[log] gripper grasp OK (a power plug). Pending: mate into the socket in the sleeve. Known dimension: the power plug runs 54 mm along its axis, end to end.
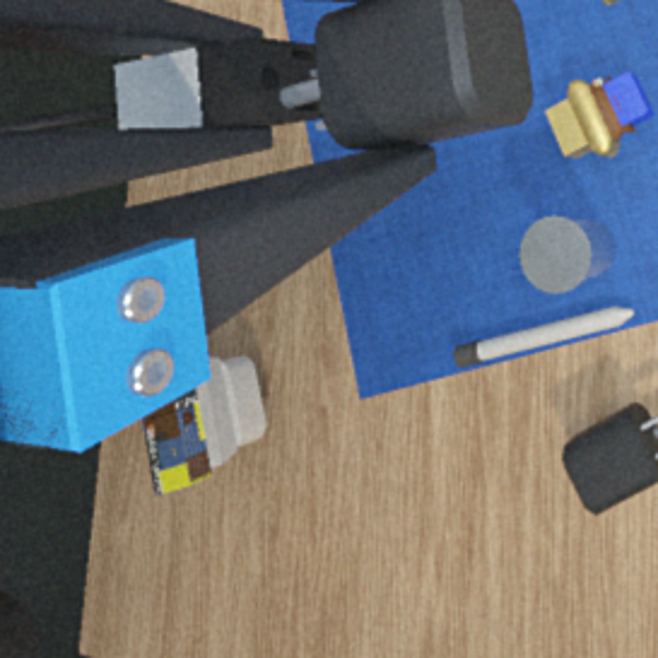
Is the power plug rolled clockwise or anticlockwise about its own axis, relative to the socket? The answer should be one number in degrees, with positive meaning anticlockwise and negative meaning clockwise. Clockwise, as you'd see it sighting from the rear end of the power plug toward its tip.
-3

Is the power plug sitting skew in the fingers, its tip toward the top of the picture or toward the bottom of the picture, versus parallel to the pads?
down

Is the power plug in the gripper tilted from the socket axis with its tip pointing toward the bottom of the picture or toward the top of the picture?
down

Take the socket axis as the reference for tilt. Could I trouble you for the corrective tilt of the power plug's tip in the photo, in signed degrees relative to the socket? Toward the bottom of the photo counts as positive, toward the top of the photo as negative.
-4°

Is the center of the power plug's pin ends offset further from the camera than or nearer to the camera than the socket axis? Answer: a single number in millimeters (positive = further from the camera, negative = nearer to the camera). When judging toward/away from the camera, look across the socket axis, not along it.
-1.8

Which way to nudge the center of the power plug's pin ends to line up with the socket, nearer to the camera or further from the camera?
further
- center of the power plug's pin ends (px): (305, 99)
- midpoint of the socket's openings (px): (289, 79)
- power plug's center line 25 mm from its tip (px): (389, 77)
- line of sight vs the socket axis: 48 degrees
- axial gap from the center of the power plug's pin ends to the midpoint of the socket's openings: 5.4 mm
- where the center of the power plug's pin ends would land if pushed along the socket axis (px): (288, 102)
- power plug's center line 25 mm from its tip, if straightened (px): (392, 84)
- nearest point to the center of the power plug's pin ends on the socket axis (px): (306, 76)
